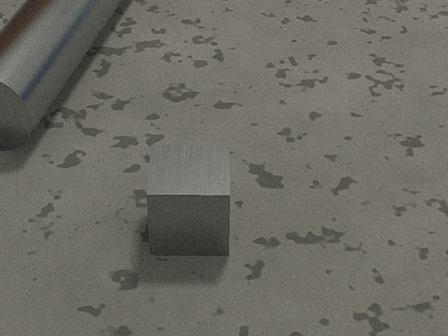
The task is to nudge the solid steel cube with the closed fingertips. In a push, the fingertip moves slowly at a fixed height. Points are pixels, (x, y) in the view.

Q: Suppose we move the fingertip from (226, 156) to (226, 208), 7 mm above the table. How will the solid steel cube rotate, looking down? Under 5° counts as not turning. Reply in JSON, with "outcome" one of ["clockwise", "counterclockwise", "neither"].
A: {"outcome": "clockwise"}
